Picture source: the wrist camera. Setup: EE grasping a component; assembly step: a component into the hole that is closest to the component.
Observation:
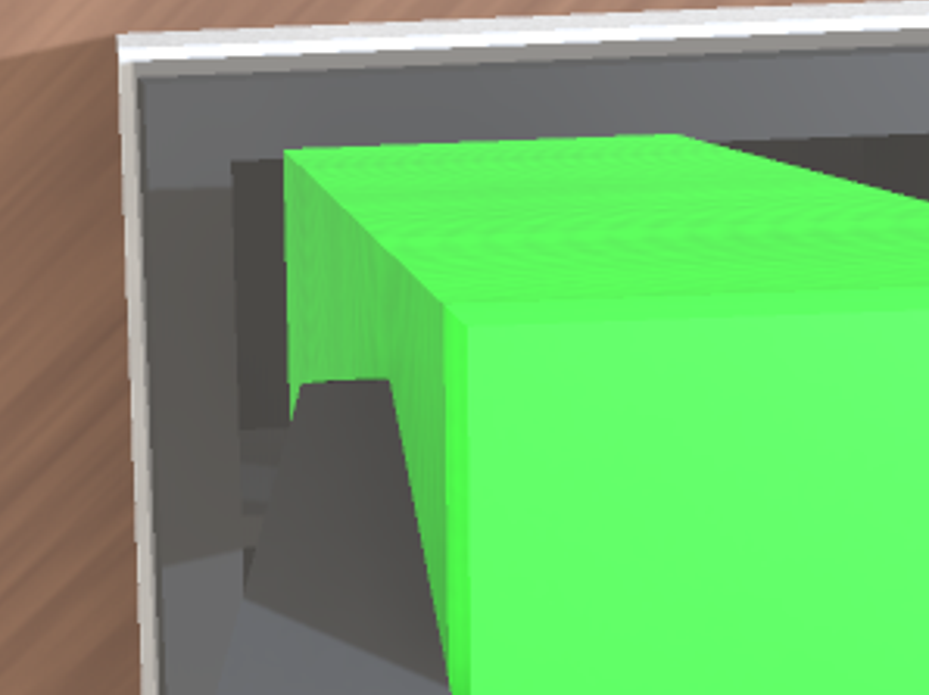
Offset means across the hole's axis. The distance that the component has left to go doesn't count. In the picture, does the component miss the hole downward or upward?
It misses upward in the picture.

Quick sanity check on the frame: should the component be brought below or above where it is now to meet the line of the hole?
Below

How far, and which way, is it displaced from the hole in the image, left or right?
2.9 mm right

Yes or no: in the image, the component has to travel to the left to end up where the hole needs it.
Yes

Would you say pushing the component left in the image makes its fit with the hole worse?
No
